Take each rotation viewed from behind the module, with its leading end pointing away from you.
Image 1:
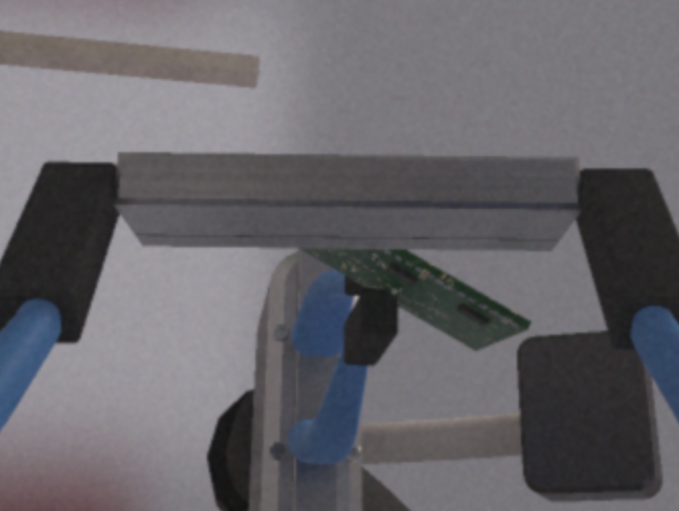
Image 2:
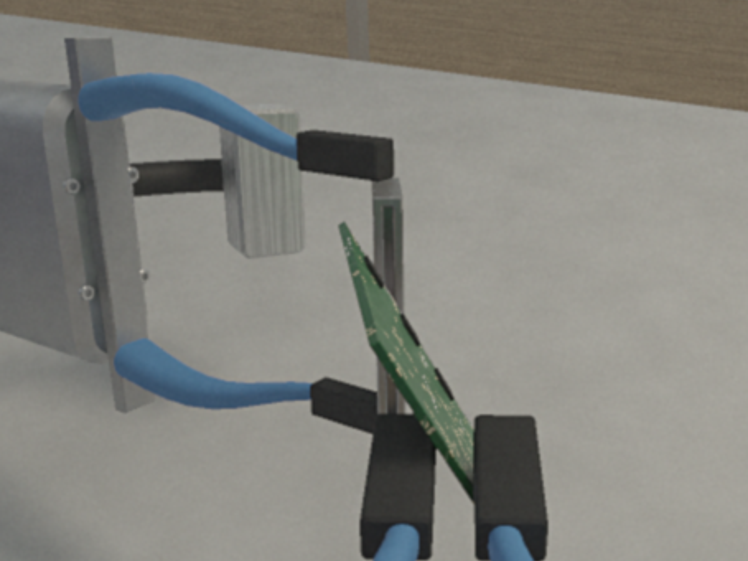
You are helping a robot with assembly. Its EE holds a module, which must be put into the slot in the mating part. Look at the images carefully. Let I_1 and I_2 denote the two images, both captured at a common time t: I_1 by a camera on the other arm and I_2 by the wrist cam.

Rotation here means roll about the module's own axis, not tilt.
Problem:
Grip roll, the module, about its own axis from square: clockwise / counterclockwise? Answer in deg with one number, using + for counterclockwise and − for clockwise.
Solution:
29

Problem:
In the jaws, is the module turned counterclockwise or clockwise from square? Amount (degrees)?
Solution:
Counterclockwise, 29°

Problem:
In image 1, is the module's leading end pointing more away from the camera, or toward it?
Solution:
Toward
